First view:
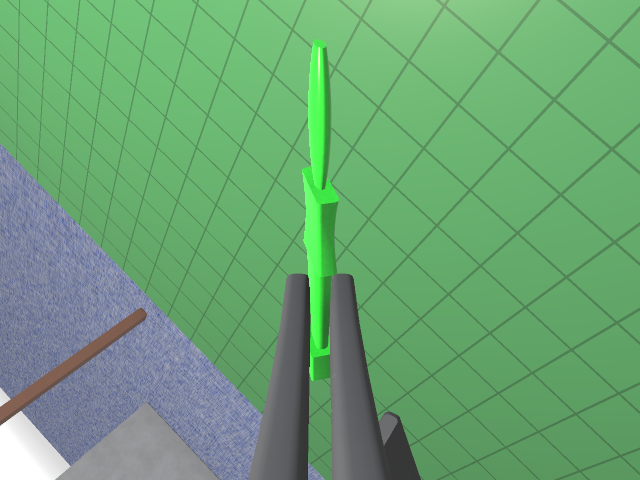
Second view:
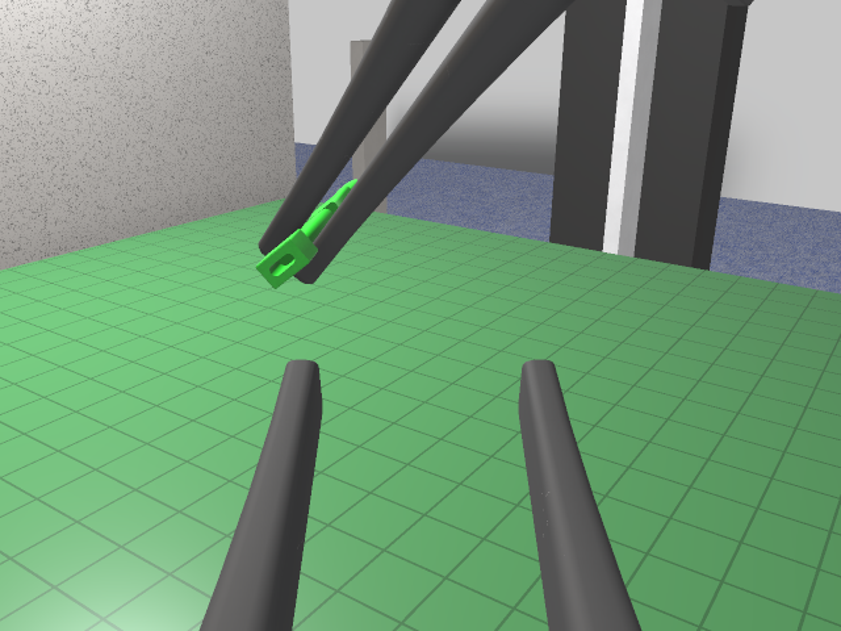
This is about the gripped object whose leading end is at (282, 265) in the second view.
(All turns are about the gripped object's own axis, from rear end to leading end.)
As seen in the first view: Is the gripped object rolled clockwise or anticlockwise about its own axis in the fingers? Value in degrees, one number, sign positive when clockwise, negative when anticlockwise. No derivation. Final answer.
-14
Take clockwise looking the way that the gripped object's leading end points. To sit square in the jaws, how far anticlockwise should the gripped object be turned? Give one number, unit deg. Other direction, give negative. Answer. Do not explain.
-14
